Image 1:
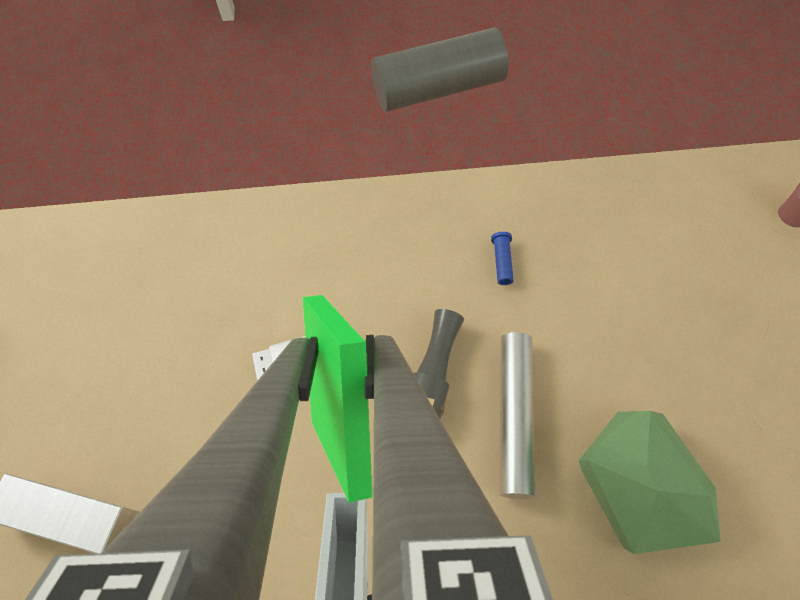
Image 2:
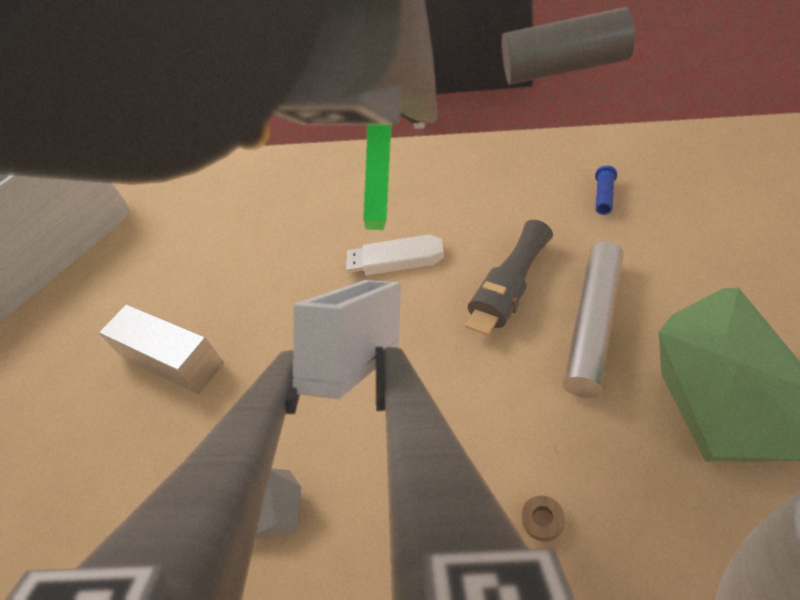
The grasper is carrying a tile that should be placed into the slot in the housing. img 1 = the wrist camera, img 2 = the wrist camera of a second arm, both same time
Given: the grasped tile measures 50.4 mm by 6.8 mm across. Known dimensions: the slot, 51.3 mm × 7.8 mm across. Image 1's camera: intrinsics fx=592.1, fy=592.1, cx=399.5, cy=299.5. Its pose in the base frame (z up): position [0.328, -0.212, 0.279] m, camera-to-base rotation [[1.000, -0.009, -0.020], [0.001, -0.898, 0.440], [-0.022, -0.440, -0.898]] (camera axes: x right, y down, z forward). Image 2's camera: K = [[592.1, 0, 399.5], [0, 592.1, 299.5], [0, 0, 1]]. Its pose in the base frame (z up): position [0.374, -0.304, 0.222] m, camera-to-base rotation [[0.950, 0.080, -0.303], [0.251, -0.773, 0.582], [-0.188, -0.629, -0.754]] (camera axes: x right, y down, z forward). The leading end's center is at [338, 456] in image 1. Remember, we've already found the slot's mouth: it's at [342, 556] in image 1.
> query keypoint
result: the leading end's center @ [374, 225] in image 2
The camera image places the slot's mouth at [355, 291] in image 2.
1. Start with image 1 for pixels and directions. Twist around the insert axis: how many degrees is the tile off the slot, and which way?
17.3°, counterclockwise
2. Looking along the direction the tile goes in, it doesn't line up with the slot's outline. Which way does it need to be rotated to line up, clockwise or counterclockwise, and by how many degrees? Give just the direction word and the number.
clockwise 17.3
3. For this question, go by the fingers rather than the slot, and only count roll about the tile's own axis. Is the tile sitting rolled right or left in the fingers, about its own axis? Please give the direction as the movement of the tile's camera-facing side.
Right
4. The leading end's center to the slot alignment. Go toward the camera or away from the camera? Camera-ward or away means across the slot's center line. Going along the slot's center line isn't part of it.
Toward
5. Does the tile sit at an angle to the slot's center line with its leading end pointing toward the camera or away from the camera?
Toward
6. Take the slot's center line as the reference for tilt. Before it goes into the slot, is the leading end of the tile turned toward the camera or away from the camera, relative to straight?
toward
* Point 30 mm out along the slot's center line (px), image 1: [336, 469]
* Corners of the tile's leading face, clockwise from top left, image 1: [311, 423], [330, 419], [372, 498], [348, 503]
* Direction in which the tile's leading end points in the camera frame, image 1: [0.03, 0.96, 0.26]
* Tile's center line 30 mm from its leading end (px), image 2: [379, 132]
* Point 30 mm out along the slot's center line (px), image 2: [357, 188]
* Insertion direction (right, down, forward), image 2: [-0.03, 0.99, 0.15]
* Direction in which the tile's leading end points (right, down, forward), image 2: [-0.05, 1.00, 0.06]
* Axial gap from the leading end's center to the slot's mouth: 18.9 mm
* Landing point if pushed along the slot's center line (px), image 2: [373, 283]
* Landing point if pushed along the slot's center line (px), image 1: [341, 505]
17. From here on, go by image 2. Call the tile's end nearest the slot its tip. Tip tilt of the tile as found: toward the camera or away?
As found, the tip is tilted 5.2° toward the camera.
